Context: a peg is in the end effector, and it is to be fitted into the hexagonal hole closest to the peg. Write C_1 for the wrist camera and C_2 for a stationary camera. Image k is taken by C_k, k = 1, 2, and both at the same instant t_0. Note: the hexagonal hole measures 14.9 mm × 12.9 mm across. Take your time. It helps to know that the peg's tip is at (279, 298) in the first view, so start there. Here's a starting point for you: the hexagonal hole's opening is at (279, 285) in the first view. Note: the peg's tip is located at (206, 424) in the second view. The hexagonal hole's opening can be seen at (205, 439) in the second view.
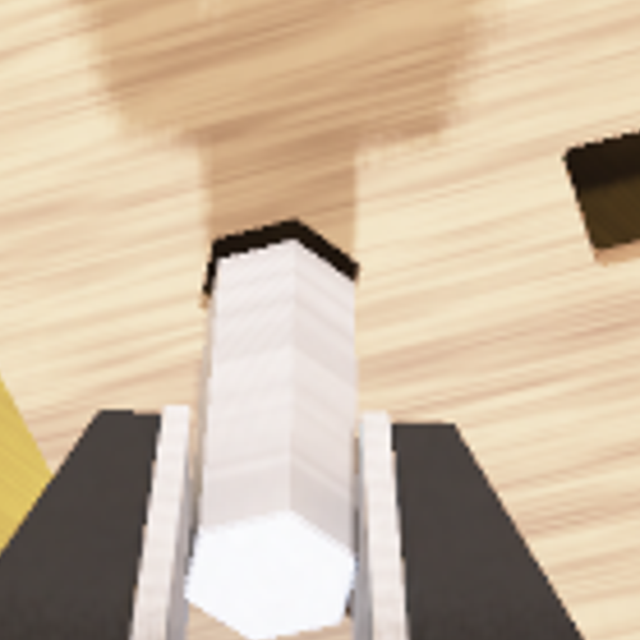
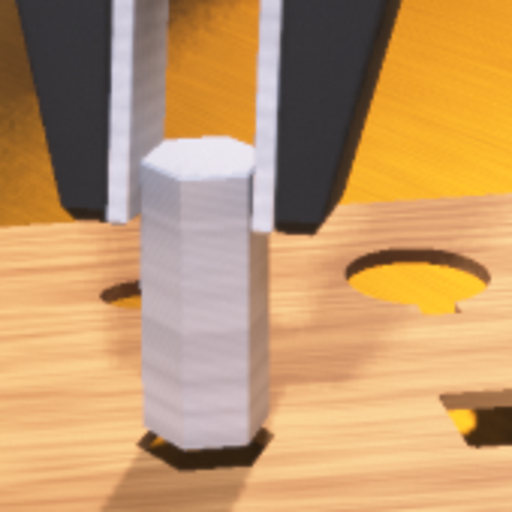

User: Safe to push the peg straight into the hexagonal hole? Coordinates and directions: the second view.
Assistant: Yes. It's lined up and straight, so guide it straight in.
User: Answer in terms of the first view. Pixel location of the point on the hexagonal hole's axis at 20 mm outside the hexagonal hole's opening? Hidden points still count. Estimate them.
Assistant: (274, 457)
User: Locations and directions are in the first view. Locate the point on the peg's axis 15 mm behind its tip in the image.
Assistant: (275, 426)
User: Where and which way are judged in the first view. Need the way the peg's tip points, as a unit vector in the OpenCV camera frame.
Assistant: [0.03, -0.45, 0.89]
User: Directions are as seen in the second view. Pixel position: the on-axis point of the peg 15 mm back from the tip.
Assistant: (205, 292)
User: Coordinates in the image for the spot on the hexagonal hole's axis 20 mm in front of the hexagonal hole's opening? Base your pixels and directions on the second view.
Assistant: (204, 264)
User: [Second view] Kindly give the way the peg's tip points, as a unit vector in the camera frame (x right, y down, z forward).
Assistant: [0.02, 0.94, 0.35]
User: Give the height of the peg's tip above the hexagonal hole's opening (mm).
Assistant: 1.8
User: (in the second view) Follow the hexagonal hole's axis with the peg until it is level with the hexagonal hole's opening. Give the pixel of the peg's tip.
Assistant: (206, 439)
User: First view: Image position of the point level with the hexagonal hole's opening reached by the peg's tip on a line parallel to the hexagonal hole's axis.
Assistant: (279, 285)
